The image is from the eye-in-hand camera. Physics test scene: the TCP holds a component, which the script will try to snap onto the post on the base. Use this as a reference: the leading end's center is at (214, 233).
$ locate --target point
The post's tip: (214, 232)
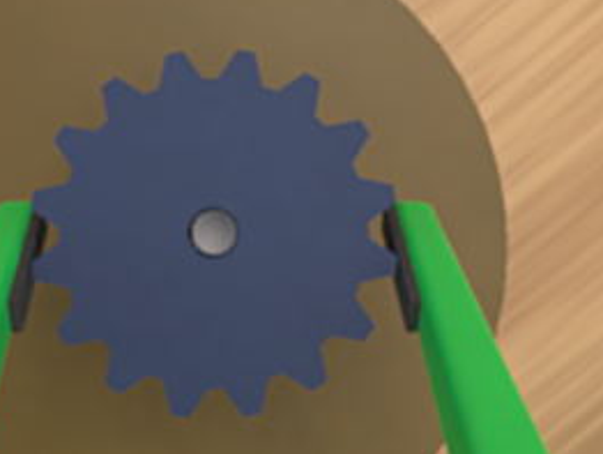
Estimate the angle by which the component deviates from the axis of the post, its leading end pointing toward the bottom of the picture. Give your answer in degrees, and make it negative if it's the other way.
5
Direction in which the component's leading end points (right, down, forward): [0.03, 0.03, 1.00]
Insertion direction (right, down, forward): [0.01, -0.05, 1.00]
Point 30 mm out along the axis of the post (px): (212, 248)
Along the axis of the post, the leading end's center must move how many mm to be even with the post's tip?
Can't tell exactly when looking along the axis: about 0 to 14 mm. A look from the side would help.
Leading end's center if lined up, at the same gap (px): (214, 234)
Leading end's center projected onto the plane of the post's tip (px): (214, 232)
